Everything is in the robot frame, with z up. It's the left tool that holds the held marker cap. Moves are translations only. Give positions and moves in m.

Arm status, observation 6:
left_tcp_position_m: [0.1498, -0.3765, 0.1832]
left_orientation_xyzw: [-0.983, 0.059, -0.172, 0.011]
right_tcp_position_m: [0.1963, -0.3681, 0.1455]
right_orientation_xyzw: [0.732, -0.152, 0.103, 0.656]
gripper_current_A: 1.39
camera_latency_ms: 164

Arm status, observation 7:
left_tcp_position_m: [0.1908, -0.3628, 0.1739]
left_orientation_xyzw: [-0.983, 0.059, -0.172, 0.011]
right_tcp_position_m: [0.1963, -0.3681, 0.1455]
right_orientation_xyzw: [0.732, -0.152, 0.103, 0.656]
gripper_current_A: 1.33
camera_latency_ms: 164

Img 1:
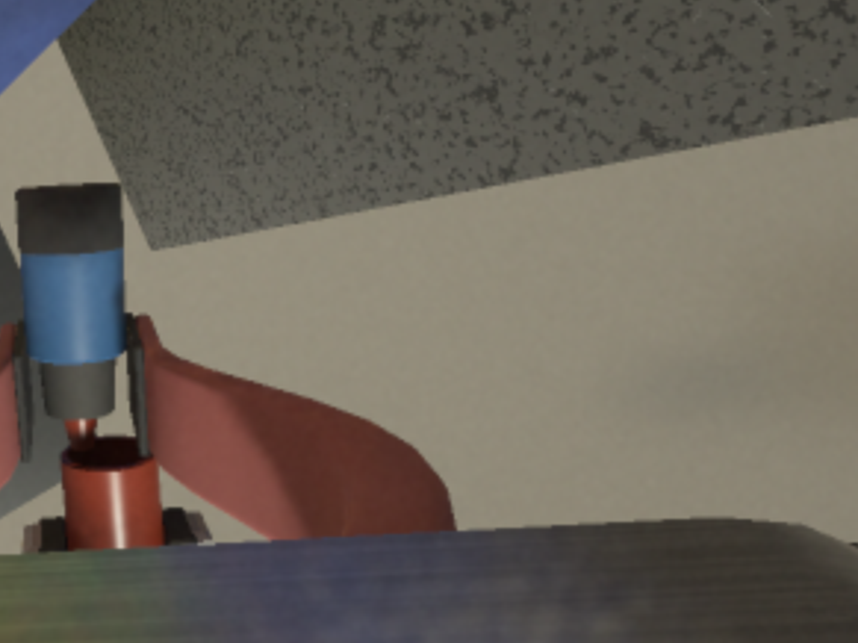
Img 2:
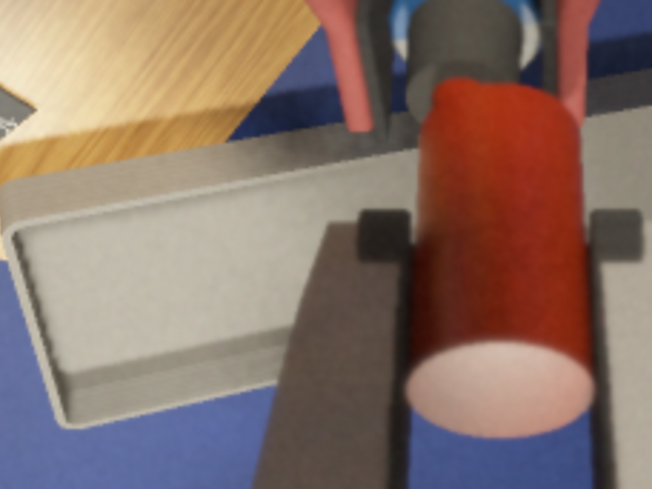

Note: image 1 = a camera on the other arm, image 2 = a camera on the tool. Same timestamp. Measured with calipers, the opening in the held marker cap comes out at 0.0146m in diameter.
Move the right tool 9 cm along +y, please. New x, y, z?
[0.1963, -0.2781, 0.1455]

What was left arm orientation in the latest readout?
[-0.983, 0.059, -0.172, 0.011]
